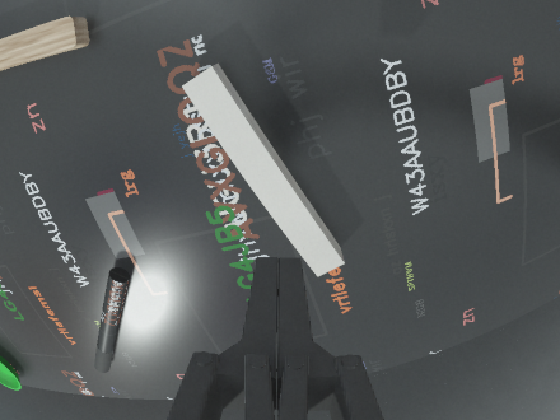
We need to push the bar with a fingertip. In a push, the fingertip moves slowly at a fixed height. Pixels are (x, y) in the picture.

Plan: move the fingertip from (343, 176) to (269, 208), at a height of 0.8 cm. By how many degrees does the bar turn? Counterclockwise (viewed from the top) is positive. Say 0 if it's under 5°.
-25
